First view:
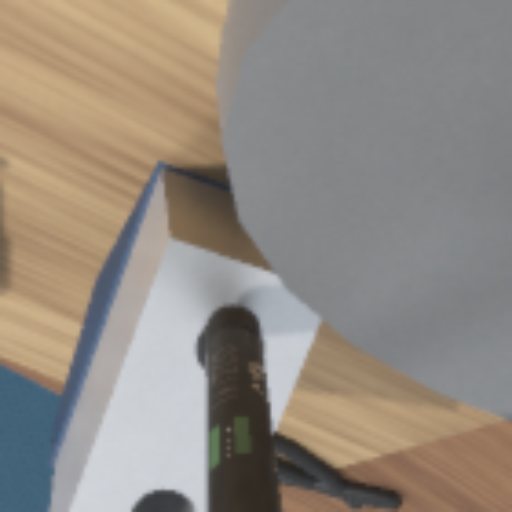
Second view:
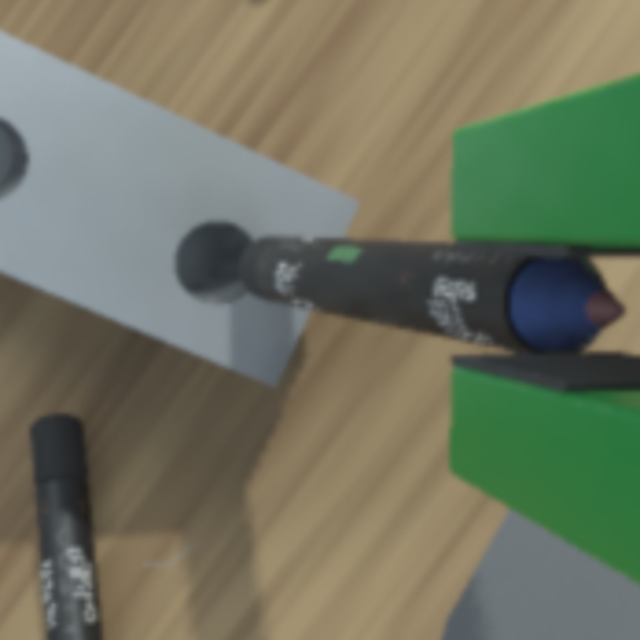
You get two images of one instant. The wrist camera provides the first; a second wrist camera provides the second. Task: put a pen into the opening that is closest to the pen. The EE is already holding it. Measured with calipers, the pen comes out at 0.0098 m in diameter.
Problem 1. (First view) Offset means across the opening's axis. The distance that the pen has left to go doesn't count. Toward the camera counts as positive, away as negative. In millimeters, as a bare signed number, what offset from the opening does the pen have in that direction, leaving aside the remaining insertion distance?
6.4
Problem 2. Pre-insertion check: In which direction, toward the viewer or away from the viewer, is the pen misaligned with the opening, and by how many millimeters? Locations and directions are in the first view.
Toward the viewer, 6.4 mm
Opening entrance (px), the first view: (230, 348)
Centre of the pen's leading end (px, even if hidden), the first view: (233, 328)
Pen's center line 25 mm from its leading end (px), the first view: (236, 379)
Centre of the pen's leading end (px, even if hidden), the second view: (270, 268)
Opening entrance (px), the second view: (217, 262)
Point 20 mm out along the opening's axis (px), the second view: (243, 273)
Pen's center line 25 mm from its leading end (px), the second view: (309, 273)
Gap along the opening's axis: 7.5 mm
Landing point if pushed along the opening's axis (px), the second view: (260, 264)
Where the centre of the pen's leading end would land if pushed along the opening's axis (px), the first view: (230, 315)
